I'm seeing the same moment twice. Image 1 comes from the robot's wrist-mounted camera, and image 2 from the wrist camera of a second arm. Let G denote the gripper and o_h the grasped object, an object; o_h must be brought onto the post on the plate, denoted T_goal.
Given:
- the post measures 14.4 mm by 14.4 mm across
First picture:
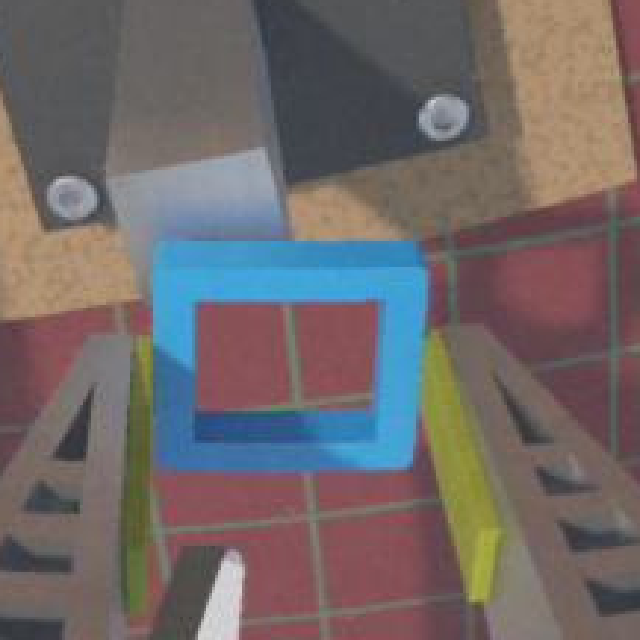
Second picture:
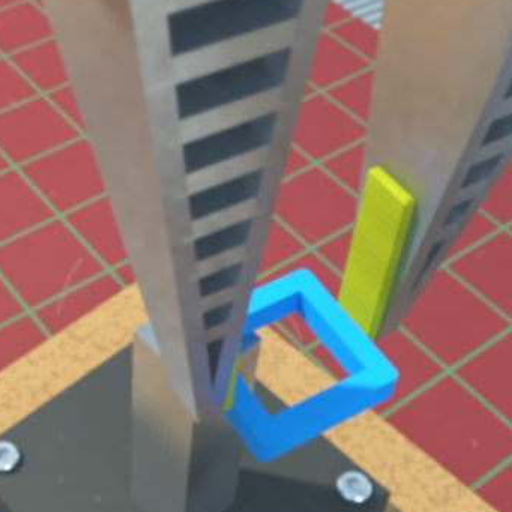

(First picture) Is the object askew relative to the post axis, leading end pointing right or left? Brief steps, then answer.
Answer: Leading end at (285, 343)
10 mm back along its center line: (288, 405)
If it were straight, that would be at (293, 404)
The difference has a component of 4.7 px left
At about 11.64 px/mm, that's 4.7 / 11.64 = 0.4 mm
Its rear end leans asin(0.4 / 10) = 2° that way, so its leading end points right
Answer: right
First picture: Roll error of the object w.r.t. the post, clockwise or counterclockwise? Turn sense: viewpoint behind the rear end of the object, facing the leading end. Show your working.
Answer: Across its leading end, its midline runs from (156, 341) to (414, 340)
Matched to the post, that would run from (160, 364) to (412, 317)
So it's rolled about 13° clockwise
Answer: clockwise
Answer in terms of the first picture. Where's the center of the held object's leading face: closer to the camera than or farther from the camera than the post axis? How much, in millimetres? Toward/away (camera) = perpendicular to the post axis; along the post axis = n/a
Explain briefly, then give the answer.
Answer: The first picture: leading end at (285, 343), post at (203, 230)
The second picture: leading end at (282, 370), post at (197, 334)
Let g be the gap along the axis, d the offset away from the first picture's camera, and s the offset to the right in the first picture
s ≈ 6.6 mm
In the first picture it looks 11.3 mm out along the axis: 0.5 g + 0.86 d - 0.04 s = 11.3
In the second picture it looks -4.1 mm out along the axis: 0.62 g - 0.61 d + 0.5 s = -4.1
Solving: g = 0.8 mm, d = 13.0 mm
Answer: 13.0 mm farther
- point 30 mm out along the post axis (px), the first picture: (209, 428)
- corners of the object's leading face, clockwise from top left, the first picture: (155, 237), (422, 236), (406, 434), (157, 436)
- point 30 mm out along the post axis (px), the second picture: (210, 198)
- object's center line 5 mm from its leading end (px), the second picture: (285, 351)
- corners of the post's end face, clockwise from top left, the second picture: (133, 331), (198, 286), (261, 338), (196, 388)
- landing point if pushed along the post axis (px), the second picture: (282, 373)
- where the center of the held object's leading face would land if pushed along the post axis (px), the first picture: (285, 338)
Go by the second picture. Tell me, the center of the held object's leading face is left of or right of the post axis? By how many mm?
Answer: 13.8 mm right
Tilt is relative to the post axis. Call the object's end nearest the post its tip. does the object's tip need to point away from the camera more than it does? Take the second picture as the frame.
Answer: no
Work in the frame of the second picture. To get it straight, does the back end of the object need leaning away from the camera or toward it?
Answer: Away from the camera
